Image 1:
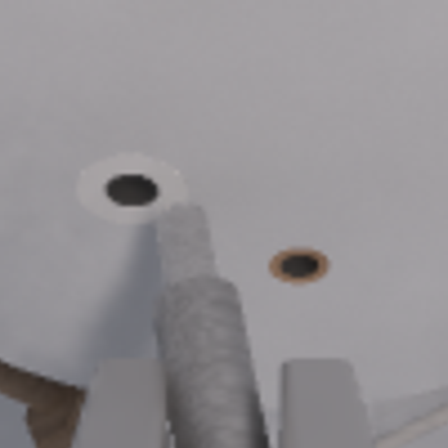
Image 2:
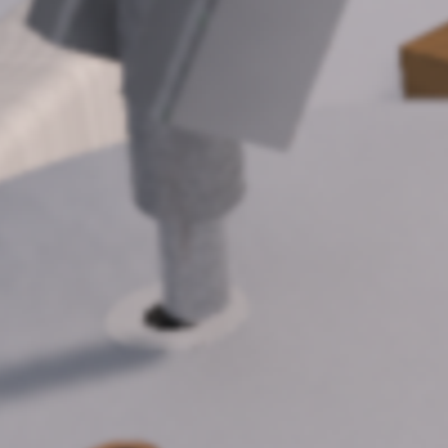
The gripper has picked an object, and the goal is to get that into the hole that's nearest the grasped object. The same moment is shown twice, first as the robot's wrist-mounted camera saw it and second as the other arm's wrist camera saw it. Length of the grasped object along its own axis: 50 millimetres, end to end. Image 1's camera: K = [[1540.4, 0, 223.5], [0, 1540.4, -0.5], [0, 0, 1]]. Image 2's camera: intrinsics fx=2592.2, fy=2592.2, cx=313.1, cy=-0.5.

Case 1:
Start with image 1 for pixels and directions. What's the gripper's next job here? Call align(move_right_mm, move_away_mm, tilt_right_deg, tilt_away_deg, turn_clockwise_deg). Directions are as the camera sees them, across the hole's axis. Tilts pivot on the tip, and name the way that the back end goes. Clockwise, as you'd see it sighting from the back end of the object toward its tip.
align(-5.1, 0.0, -9, 0, 0)
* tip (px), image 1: (180, 213)
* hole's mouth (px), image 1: (132, 190)
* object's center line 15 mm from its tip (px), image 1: (202, 337)
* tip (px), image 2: (197, 307)
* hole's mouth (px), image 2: (177, 314)
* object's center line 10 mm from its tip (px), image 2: (189, 202)
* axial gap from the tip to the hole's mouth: 3 mm
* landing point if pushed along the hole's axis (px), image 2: (201, 339)
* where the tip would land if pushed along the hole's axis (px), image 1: (180, 192)
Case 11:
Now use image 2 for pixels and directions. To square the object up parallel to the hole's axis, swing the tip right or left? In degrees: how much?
3.2° right
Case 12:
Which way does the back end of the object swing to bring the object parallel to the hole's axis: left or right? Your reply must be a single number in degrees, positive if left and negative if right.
3.2
